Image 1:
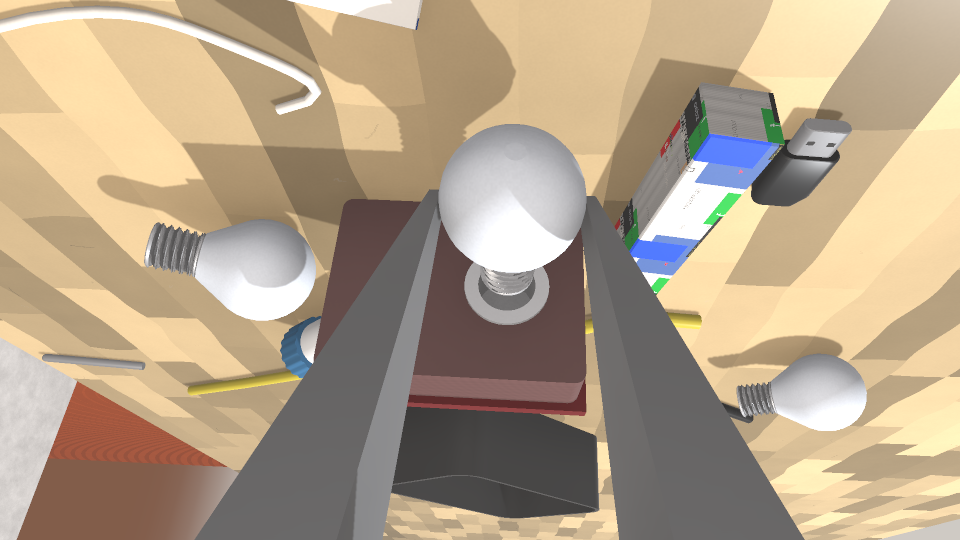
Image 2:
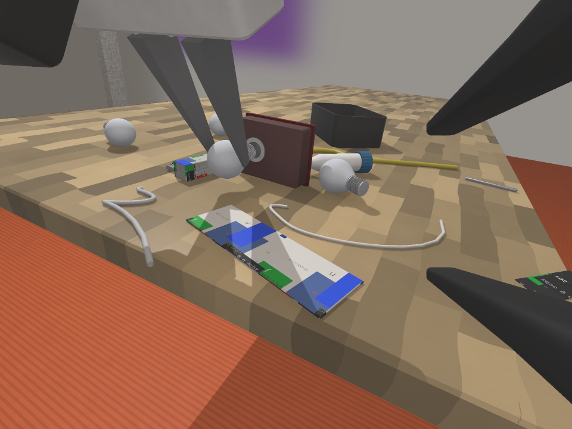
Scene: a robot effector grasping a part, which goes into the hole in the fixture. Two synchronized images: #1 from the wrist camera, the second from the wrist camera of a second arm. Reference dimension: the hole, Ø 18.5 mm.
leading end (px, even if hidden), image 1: (507, 273)
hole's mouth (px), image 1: (506, 284)
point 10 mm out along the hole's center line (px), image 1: (507, 269)
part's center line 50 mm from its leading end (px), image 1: (513, 172)
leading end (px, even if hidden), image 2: (250, 151)
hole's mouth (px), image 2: (254, 150)
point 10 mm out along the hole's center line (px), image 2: (248, 151)
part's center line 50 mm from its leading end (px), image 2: (219, 162)
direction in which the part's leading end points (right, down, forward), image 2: [0.50, -0.37, 0.78]
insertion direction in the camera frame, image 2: [0.50, -0.37, 0.78]
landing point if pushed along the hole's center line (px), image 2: (254, 150)
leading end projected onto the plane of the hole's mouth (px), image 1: (506, 284)
